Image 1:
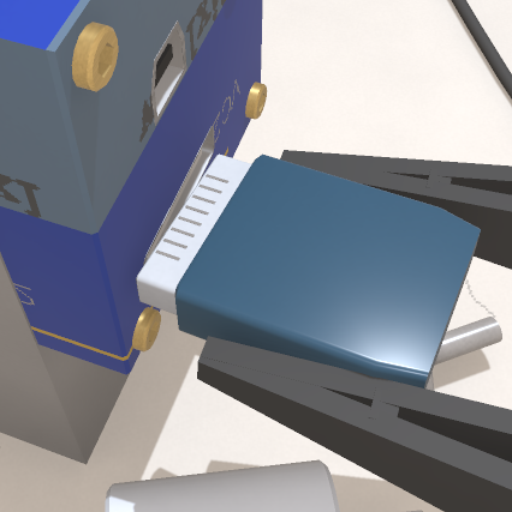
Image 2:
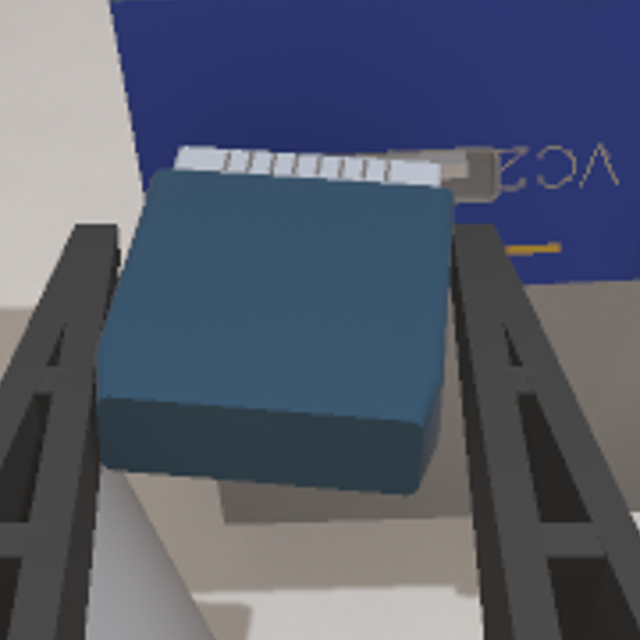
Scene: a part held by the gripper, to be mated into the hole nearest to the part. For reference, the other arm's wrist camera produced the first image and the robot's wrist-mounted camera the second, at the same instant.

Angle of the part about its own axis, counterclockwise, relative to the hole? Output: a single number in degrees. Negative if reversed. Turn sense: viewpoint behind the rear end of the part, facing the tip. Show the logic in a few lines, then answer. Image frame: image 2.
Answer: Across its tip, its midline runs from (179, 168) to (440, 186)
Matched to the hole, that would run from (180, 179) to (440, 176)
So it's rolled about 5° clockwise
Answer: -5
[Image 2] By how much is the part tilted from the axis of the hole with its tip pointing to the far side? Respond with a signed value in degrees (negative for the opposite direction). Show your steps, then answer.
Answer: Tip at (309, 177)
30 mm back along its center line: (272, 372)
If it were straight, that would be at (299, 386)
The difference has a component of 12.2 px to the near side
At about 8.69 px/mm, that's 12.2 / 8.69 = 1.4 mm
Its rear end leans asin(1.4 / 30) = 3° that way, so its tip points to the far side
Answer: +3
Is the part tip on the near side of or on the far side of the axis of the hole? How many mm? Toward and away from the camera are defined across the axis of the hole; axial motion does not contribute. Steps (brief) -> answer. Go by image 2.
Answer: Image 2: tip at (309, 177), hole at (363, 180)
Image 1: tip at (180, 224), hole at (181, 201)
Let g be the gap along the axis, d the offset away from image 2's camera, and s the offset to the right in image 2
s ≈ -5.4 mm
In image 2 it looks -0.3 mm out along the axis: 0.59 g + 0.81 d + 0.02 s = -0.3
In image 1 it looks 0.8 mm out along the axis: 0.96 g + 0.21 d + 0.17 s = 0.8
Solving: g = 2.2 mm, d = -1.8 mm
Answer: near side, 1.8 mm
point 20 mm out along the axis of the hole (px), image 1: (310, 240)
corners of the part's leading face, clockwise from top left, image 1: (218, 151), (219, 177), (138, 303), (134, 278)
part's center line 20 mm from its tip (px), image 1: (311, 268)
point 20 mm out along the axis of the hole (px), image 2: (363, 311)
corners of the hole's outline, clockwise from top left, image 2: (230, 163), (494, 149), (495, 198), (237, 211)
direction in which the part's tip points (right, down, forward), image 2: [0.11, -0.58, 0.81]
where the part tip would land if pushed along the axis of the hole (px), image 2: (309, 165)
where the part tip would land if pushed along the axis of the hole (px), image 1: (166, 220)
